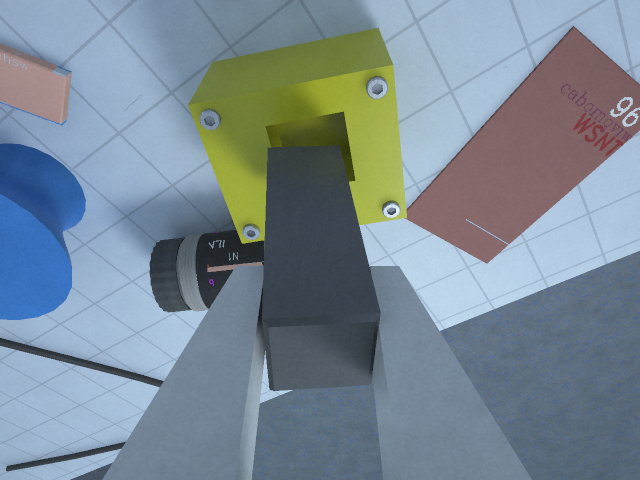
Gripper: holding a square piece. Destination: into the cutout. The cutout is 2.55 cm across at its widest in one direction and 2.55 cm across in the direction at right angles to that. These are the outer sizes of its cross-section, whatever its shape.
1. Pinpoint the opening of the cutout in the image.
(312, 154)
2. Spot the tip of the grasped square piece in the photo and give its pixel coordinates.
(304, 176)
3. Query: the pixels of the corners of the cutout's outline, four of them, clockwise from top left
(265, 126), (343, 111), (355, 180), (284, 192)
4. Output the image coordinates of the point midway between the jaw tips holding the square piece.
(317, 286)
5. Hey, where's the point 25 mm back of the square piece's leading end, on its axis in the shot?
(308, 220)
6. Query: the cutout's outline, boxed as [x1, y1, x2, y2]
[265, 111, 355, 192]
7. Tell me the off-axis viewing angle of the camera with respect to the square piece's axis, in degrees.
29.6
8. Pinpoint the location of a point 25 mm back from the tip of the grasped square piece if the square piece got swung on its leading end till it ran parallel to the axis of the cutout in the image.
(302, 221)
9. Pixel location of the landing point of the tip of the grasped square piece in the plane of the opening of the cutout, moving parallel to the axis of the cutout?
(304, 165)
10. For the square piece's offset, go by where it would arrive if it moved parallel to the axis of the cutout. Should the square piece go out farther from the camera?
No
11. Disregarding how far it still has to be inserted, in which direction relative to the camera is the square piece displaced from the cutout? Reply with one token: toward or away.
away
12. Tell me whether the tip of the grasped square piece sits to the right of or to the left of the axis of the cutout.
Left
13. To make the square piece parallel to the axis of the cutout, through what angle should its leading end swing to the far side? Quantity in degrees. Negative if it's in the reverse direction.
-1.0
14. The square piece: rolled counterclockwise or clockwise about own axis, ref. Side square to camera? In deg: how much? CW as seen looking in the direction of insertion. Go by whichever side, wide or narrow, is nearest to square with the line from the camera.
4.0° clockwise
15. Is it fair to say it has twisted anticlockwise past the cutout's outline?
No
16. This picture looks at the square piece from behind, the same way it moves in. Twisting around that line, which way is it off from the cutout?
Clockwise.
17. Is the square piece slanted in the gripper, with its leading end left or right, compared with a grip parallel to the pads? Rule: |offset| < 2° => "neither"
Left
